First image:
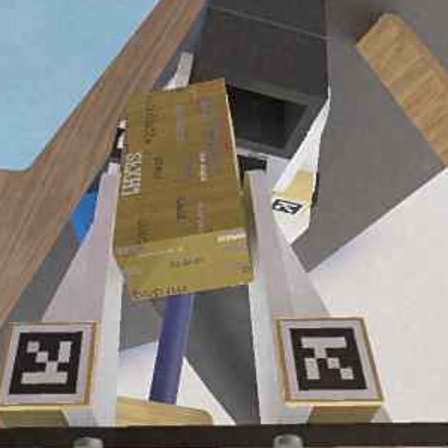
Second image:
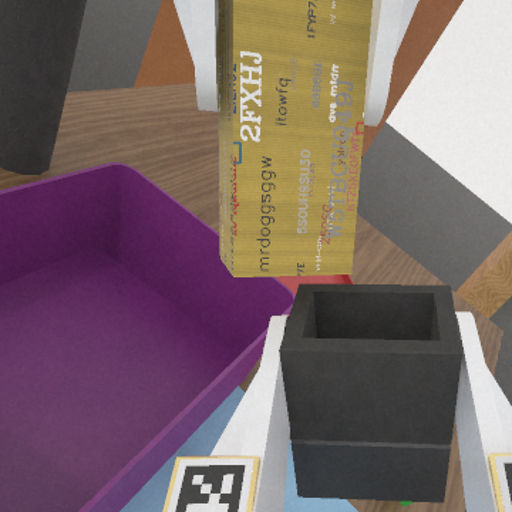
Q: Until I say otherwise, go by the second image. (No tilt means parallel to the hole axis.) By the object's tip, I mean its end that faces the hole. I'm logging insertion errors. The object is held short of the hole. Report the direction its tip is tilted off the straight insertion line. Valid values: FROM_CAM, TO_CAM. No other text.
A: TO_CAM
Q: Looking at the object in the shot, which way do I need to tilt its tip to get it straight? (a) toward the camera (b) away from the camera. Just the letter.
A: b
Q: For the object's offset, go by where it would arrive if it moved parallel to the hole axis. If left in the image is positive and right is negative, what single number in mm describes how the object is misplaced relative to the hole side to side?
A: +22.5 mm
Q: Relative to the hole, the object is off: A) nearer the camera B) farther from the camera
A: B
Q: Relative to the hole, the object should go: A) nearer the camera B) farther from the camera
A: A
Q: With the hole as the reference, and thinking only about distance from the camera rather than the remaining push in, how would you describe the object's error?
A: Further from the camera than the target
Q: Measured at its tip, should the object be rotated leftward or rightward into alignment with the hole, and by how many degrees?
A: Rightward, 6.8°
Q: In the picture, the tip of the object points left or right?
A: left
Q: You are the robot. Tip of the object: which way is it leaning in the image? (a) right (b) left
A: b
